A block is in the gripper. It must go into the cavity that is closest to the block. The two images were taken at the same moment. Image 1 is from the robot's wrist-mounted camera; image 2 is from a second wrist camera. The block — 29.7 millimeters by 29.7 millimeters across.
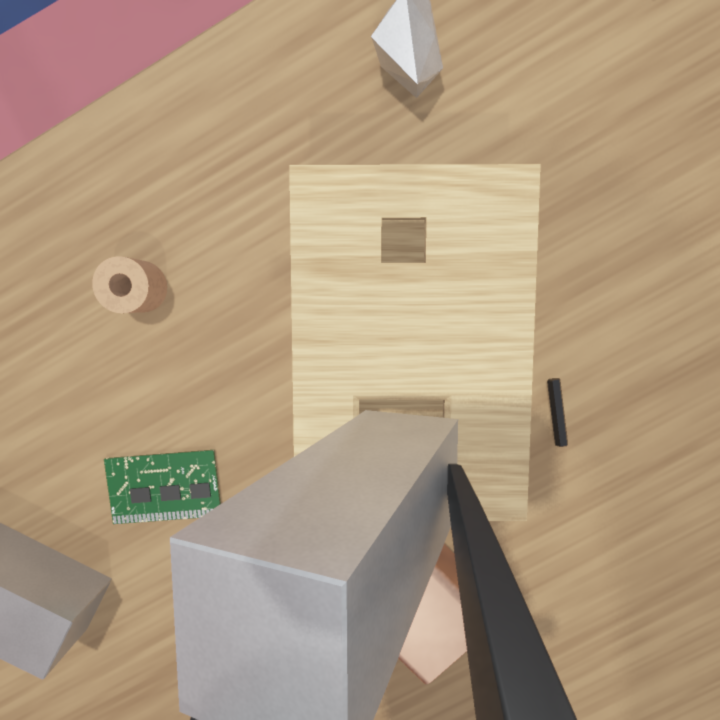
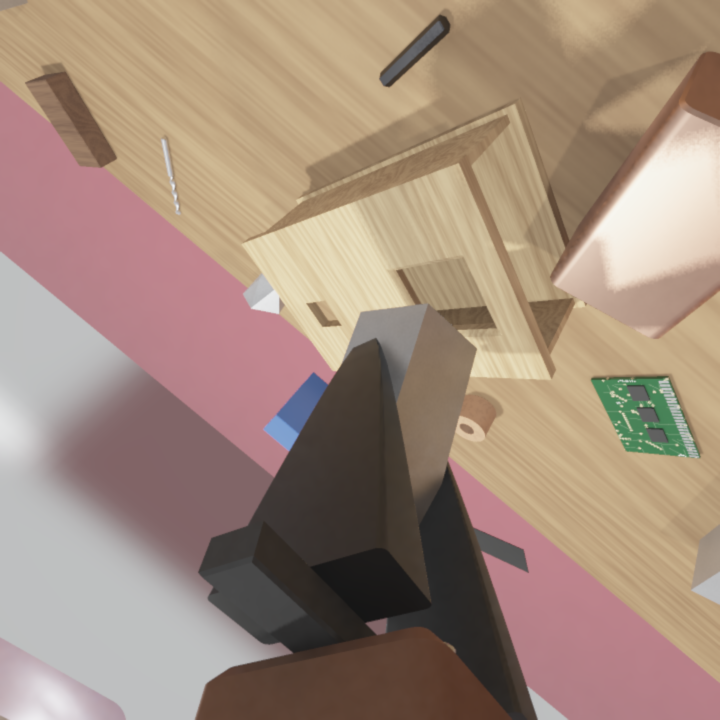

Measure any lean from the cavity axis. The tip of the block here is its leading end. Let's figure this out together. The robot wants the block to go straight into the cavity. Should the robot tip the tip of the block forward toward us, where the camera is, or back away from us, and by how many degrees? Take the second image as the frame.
Back away from us, 12 degrees.
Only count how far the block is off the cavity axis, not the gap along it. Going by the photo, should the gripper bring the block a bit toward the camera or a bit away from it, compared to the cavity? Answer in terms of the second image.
A bit away from the camera, 0.8 mm.
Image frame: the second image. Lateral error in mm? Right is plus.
-1.1 mm
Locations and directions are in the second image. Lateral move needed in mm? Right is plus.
1.1 mm
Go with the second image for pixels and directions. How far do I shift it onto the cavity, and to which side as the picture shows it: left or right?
1.1 mm to the right
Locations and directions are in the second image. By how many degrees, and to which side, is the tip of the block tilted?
17° to the left
